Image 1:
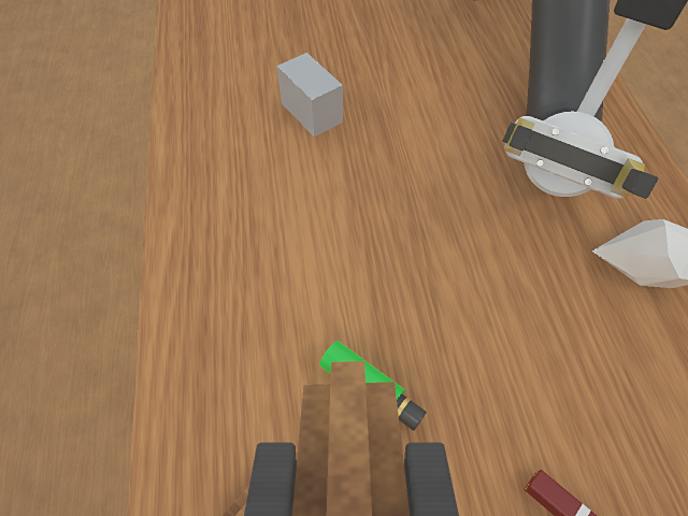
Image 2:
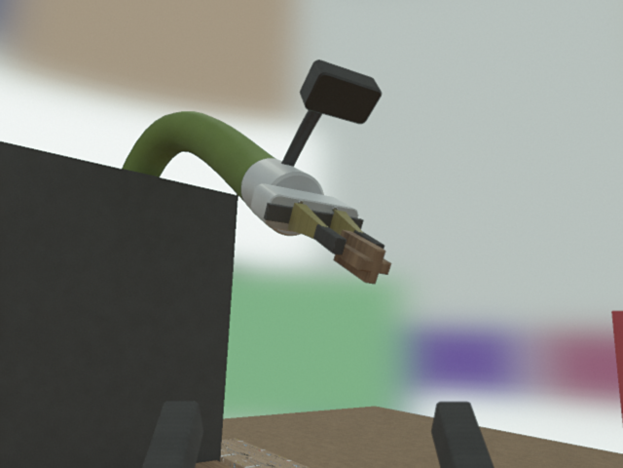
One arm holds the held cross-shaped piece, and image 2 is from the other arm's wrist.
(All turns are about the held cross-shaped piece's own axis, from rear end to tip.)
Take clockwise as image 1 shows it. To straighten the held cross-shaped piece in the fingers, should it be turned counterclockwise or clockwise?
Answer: clockwise
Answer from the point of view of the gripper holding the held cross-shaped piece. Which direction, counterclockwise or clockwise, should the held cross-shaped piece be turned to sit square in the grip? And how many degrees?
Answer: clockwise, 3 deg
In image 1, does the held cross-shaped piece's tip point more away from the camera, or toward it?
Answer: away
